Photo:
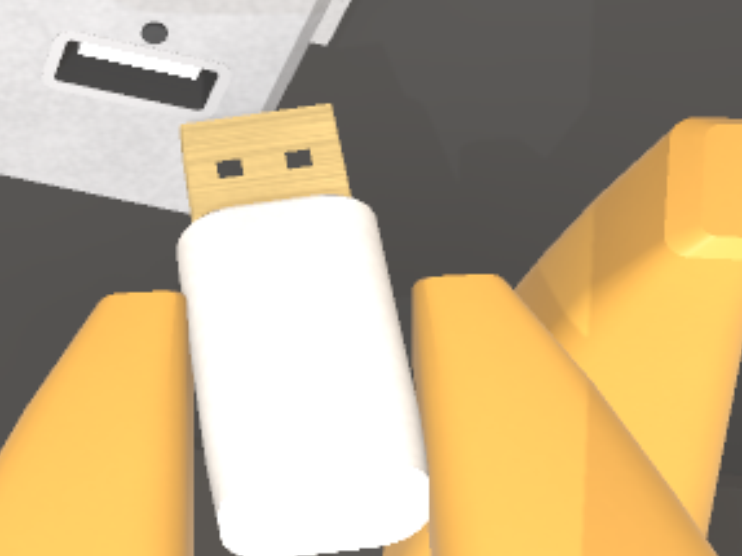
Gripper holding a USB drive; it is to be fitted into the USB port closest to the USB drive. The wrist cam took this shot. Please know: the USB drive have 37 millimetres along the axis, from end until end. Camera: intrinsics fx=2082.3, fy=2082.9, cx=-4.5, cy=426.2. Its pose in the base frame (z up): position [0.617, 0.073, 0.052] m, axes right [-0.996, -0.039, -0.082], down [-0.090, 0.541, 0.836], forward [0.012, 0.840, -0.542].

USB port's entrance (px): [136, 75]
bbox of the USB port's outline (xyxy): [52, 38, 220, 111]
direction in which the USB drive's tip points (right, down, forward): [-0.05, -0.79, 0.61]
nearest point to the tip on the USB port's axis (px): [134, 94]
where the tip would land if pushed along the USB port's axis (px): [256, 113]
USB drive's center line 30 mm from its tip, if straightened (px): [250, 451]
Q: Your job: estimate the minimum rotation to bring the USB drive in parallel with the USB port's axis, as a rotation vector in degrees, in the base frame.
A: [-5, 8, 0]
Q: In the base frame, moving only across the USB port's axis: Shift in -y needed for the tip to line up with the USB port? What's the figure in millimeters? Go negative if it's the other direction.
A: 3.1
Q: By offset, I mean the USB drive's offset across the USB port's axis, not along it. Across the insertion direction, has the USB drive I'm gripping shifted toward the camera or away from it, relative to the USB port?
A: It has shifted away from the camera.
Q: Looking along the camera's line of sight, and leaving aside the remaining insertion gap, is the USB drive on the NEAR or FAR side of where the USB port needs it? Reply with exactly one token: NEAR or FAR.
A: FAR
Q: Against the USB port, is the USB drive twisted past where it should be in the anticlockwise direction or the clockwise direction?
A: anticlockwise
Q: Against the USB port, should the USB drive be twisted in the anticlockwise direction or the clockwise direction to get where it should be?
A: clockwise
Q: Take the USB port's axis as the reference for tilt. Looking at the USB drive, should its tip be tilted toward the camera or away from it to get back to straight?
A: toward
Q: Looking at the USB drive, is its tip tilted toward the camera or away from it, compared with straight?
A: away
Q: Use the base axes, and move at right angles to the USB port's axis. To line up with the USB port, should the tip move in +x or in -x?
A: +x
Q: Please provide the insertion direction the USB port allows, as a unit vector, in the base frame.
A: [0.00, 0.00, -1.00]
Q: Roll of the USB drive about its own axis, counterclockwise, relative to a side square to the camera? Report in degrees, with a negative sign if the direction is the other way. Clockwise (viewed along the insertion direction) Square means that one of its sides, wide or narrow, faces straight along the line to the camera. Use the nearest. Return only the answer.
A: -5
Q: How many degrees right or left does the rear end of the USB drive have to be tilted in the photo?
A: 8° left.
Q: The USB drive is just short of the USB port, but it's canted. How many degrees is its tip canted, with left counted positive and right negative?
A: +8°
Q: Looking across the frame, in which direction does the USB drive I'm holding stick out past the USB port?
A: To the right.
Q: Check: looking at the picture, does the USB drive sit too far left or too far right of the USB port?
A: Too far right
